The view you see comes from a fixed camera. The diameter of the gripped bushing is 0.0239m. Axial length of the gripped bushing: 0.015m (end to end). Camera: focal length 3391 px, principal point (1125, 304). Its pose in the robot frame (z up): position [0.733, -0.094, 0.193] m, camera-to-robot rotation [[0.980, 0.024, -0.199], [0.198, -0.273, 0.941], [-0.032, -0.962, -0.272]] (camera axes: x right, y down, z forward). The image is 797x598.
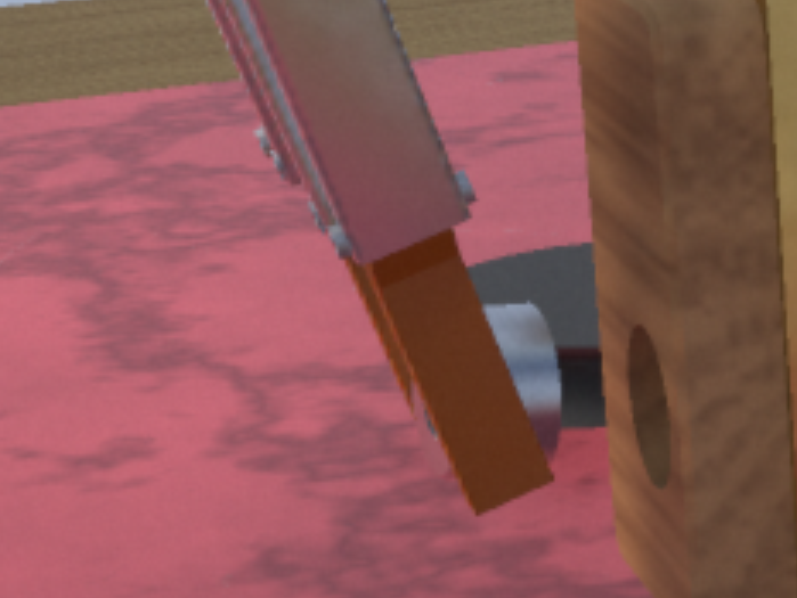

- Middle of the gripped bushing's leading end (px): (534, 386)
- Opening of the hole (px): (649, 407)
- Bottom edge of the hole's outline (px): (660, 489)
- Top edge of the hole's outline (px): (637, 324)
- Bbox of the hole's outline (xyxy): [628, 324, 670, 489]
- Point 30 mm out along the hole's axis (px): (441, 436)
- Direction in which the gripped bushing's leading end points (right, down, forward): [0.88, -0.08, 0.46]
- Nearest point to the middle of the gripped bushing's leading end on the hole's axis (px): (537, 423)
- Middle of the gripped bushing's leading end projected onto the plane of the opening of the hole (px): (646, 370)

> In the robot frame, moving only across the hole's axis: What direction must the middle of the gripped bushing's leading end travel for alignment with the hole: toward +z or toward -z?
-z

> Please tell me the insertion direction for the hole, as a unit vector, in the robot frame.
[0.83, 0.55, 0.00]

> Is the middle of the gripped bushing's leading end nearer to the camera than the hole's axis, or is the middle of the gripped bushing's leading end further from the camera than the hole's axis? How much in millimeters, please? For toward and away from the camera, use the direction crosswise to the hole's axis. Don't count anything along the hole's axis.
Unclear from this view: somewhere between 6.0 mm nearer and 4.0 mm further. A closer look or another angle would help.

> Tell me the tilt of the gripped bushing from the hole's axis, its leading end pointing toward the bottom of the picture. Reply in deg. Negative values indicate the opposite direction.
3

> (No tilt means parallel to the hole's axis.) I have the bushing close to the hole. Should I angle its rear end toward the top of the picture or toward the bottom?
Bottom

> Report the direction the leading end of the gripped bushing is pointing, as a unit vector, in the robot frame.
[0.77, 0.63, -0.08]

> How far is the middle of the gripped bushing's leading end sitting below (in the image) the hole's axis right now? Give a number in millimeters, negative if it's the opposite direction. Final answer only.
-5.2

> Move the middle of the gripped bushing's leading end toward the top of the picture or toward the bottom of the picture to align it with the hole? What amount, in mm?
5.2 mm down

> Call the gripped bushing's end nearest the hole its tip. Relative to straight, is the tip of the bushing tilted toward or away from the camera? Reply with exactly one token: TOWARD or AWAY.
AWAY

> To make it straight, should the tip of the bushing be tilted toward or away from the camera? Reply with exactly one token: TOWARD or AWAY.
TOWARD
